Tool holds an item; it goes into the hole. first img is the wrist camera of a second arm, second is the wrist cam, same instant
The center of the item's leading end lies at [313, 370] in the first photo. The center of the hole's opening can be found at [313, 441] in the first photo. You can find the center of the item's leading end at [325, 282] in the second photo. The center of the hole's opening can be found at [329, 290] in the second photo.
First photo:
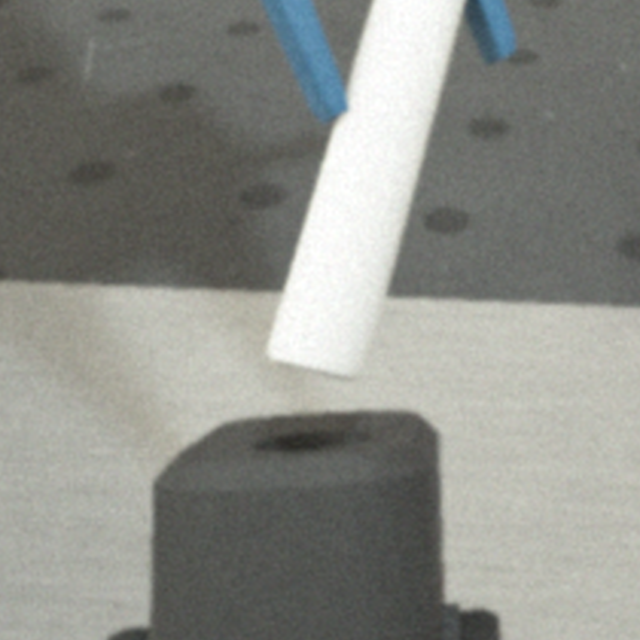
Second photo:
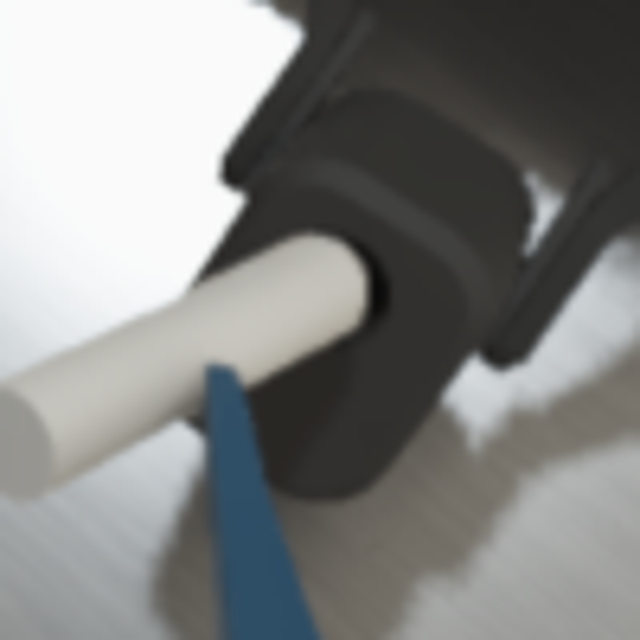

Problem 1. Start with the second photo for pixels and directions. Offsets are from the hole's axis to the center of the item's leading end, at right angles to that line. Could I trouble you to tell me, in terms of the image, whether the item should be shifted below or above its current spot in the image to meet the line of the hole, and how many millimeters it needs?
Below, 3.6 mm
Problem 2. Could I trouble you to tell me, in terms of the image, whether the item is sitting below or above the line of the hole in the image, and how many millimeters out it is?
Above, 3.6 mm
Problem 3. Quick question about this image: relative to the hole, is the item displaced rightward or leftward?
It's displaced rightward.
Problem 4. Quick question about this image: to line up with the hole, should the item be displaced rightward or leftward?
It should be displaced leftward.
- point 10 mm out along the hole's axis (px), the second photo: [303, 326]
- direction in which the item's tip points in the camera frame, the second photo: [0.71, -0.23, 0.67]
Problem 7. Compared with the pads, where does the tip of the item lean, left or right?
right
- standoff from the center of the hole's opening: 7.1 mm
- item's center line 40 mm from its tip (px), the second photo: [51, 422]
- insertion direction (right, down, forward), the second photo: [0.43, -0.27, 0.86]
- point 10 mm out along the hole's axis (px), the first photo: [312, 336]
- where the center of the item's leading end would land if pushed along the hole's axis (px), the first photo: [314, 447]
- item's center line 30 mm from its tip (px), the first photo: [394, 87]
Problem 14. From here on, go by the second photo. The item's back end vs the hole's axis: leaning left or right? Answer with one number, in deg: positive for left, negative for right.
+19.2
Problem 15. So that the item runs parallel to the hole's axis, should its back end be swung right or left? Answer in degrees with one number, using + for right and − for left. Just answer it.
+19.2
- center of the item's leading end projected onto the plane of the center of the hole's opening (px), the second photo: [342, 257]
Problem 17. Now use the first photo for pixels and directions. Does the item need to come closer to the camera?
No.
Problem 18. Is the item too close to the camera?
Yes.
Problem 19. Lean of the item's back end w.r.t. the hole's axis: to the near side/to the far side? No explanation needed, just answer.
far side
